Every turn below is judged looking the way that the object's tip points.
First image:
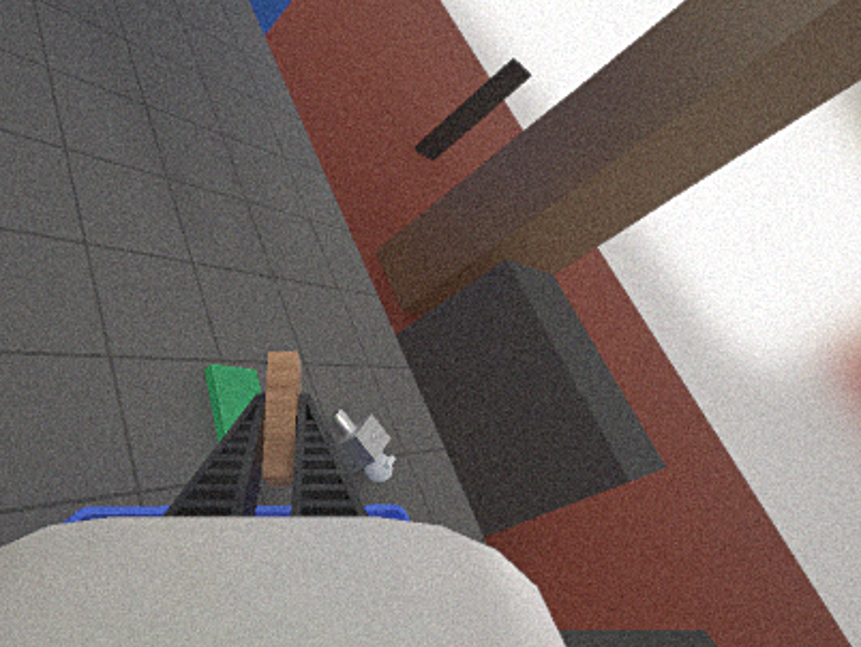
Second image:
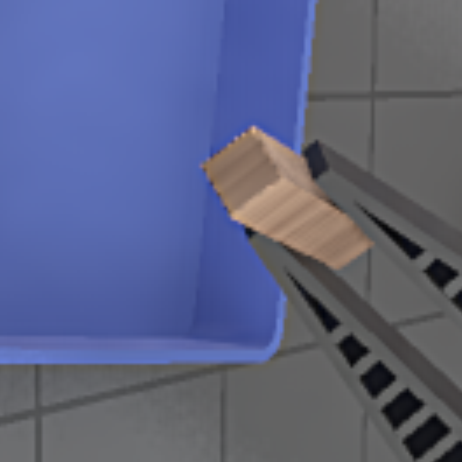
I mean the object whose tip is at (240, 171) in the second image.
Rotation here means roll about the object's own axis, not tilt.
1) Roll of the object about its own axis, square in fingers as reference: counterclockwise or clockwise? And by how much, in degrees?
counterclockwise, 5.8°

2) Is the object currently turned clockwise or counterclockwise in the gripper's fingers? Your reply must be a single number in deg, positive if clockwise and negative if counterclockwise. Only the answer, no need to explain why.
-5.8

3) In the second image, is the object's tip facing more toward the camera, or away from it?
toward
